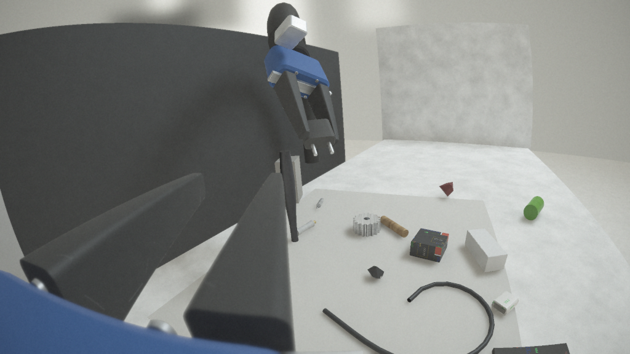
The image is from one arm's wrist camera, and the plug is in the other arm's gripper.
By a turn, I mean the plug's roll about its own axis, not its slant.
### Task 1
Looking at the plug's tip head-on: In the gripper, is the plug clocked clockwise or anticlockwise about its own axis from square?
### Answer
anticlockwise
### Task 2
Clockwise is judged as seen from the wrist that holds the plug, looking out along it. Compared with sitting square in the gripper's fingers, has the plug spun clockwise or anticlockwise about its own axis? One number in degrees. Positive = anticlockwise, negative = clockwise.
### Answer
-27
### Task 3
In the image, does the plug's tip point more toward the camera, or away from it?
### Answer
toward
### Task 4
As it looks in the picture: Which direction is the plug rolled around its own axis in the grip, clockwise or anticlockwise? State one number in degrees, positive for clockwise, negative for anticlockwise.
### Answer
-27
